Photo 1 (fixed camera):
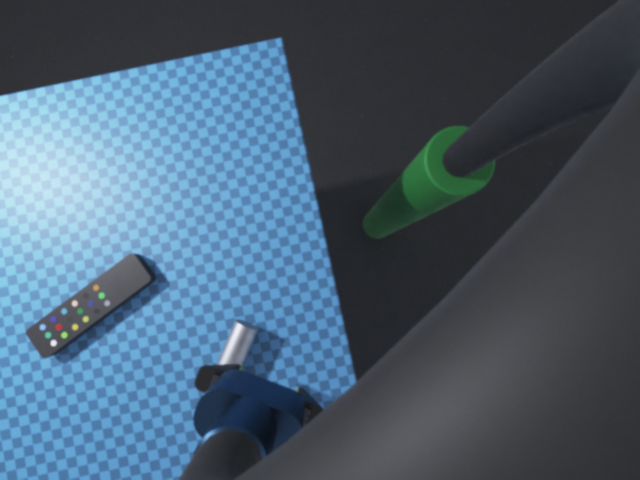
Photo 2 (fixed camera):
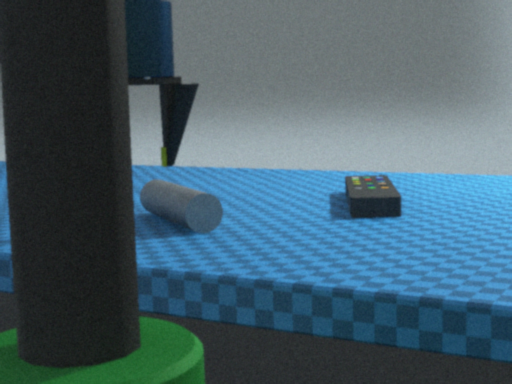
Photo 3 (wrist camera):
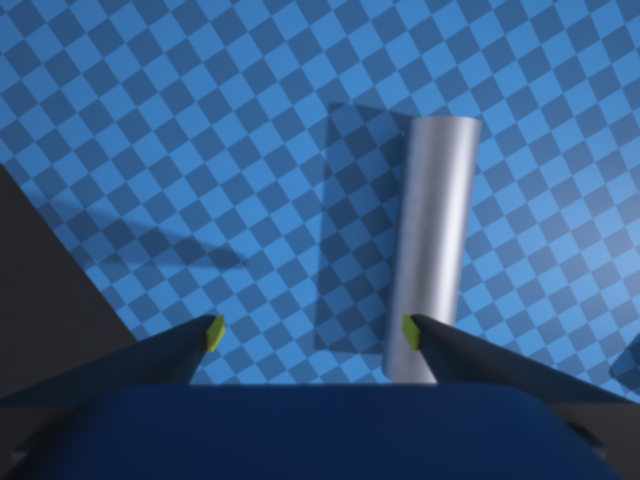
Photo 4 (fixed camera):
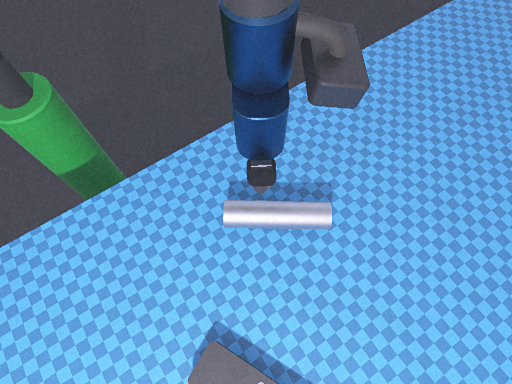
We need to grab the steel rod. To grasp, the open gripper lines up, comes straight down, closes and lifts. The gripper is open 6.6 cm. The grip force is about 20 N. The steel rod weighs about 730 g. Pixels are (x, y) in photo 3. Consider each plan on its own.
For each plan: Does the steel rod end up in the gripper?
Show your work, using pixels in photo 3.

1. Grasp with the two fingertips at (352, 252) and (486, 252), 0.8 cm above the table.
Way in: clear.
The fingers overlap it by 2.4 cm from their tips.
Width at the pads: 3.1 cm
Once gripped, the pads press on it head-on.
Weight: about 730 g
Center of mass: (426, 255), 0.0 cm horizontally from the middle of where it's gripped
The pads can hold that.
Answer: Yes.

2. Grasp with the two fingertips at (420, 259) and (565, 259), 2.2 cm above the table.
Way in: a finger hits the steel rod at (425, 270).
Answer: No.

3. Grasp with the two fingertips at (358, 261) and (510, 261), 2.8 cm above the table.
Way in: clear.
The fingers overlap it by 0.4 cm from their tips.
They meet a corner or a slope.
That's too steep for friction to hold.
Answer: No.

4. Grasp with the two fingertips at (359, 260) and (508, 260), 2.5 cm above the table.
Way in: clear.
The fingers overlap it by 0.7 cm from their tips.
They meet a corner or a slope.
That's too steep for friction to hold.
Answer: No.

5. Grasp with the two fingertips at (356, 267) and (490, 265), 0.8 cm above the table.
Way in: clear.
The fingers overlap it by 2.3 cm from their tips.
Width at the pads: 3.2 cm
Once gripped, the pads press on it head-on.
Weight: about 730 g
Center of mass: (426, 255), 0.7 cm horizontally from the middle of where it's gripped
The pads can hold that.
Answer: Yes.

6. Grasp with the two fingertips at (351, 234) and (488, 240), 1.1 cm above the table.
Way in: clear.
The fingers overlap it by 2.1 cm from their tips.
Width at the pads: 3.1 cm
Once gripped, the pads press on it head-on.
Weight: about 730 g
Center of mass: (426, 255), 0.8 cm horizontally from the middle of where it's gripped
The pads can hold that.
Answer: Yes.
